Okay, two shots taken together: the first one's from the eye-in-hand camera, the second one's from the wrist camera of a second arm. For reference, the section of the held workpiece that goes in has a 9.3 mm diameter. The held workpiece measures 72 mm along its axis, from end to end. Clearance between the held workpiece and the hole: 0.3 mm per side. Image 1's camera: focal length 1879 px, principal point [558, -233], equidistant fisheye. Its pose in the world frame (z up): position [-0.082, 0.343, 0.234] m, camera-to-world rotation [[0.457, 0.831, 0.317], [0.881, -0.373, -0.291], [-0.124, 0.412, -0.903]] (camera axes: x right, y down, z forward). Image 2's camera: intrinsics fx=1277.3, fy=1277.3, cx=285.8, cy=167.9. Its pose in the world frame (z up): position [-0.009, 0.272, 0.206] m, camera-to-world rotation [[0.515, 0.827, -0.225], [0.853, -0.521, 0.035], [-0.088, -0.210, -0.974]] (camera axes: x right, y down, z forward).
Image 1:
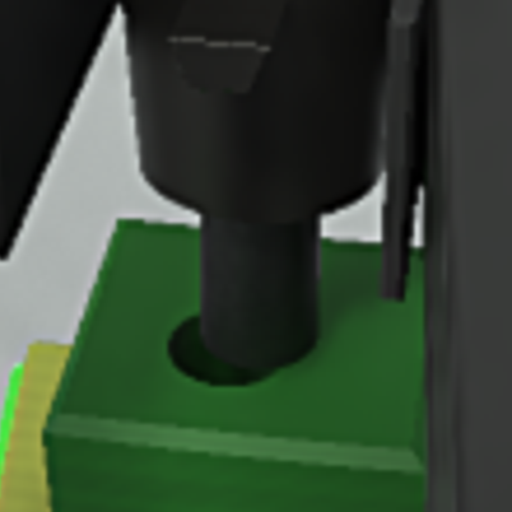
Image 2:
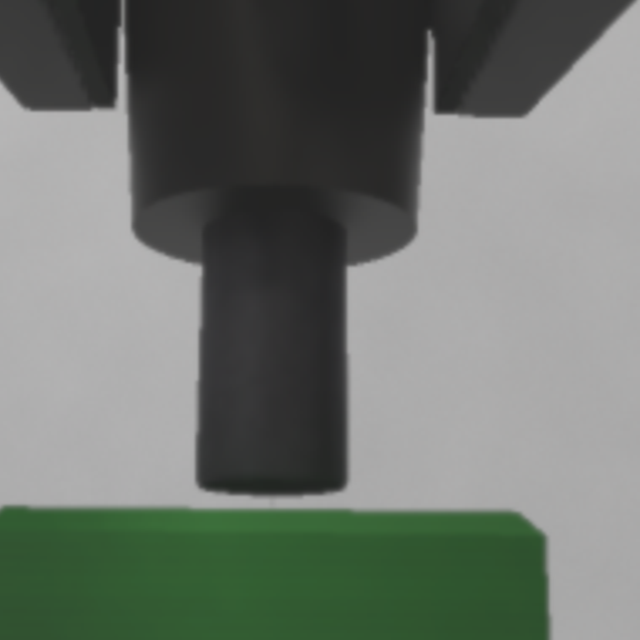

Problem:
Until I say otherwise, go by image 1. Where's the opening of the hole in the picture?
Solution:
[229, 346]

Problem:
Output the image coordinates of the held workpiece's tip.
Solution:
[259, 337]

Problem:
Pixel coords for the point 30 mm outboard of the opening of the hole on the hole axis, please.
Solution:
[223, 20]

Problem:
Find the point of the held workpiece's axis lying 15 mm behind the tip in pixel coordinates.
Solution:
[261, 172]

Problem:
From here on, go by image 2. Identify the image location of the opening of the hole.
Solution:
[230, 508]

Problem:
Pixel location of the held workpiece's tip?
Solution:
[271, 488]

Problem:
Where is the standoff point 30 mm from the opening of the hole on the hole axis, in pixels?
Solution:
[240, 35]

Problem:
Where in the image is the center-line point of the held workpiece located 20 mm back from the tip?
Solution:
[275, 174]

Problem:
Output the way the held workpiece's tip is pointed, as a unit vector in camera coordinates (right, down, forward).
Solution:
[-0.01, 0.94, -0.35]

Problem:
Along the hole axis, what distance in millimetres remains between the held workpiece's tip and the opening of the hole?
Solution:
1.2 mm

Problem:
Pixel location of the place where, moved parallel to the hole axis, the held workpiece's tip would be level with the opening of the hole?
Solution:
[271, 509]

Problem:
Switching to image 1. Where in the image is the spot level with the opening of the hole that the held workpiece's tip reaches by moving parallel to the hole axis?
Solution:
[260, 349]

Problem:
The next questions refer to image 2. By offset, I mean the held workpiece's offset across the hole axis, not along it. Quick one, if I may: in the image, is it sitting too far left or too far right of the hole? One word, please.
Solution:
right

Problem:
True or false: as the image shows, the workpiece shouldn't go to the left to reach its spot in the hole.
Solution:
False

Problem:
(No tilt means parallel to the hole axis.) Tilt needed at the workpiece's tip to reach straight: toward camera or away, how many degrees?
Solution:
Away, 6°

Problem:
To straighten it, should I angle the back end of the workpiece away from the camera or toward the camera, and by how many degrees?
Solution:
Toward the camera, 6 degrees

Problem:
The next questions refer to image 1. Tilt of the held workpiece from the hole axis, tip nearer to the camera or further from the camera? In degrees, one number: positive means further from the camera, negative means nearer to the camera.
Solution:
-6

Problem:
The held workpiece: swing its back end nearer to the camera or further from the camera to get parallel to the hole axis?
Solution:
nearer
